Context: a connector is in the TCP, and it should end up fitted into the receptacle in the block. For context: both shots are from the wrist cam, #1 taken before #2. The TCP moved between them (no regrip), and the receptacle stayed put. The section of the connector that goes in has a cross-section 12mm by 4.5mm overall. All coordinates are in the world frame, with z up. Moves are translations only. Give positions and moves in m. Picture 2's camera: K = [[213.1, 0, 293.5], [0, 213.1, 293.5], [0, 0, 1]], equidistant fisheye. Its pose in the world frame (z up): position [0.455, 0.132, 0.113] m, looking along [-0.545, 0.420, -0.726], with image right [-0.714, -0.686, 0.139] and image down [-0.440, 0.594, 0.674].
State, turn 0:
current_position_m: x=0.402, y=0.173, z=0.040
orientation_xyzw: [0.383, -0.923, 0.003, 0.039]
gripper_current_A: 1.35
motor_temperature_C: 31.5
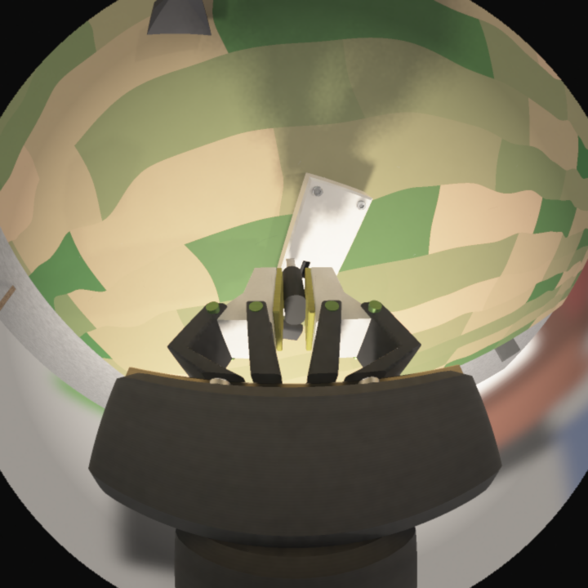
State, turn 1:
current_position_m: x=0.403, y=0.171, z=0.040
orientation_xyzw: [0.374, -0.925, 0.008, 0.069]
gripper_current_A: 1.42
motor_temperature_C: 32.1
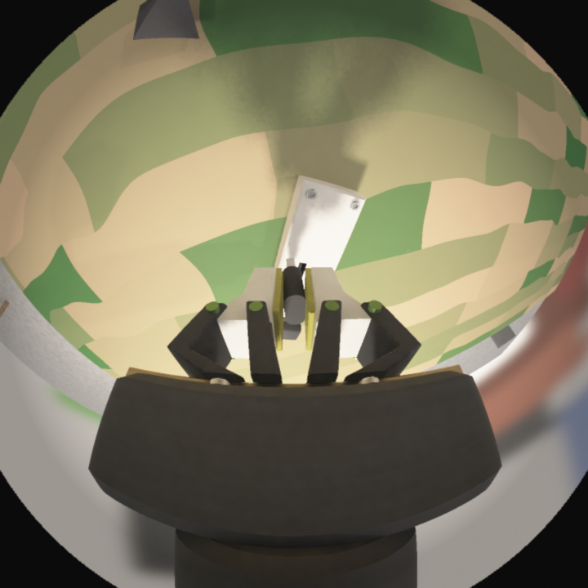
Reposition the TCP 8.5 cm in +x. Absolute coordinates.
x=0.488, y=0.171, z=0.040
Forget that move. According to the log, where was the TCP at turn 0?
x=0.402, y=0.173, z=0.040
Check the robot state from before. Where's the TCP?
x=0.403, y=0.171, z=0.040
